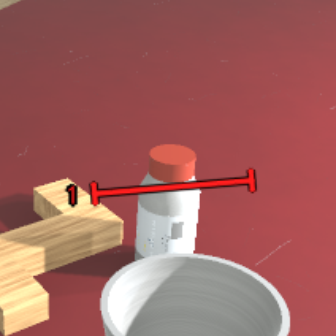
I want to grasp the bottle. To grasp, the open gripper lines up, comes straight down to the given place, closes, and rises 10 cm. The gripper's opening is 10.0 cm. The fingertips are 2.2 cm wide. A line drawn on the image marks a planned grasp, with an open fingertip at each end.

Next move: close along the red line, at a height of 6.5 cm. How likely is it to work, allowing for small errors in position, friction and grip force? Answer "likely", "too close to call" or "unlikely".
likely
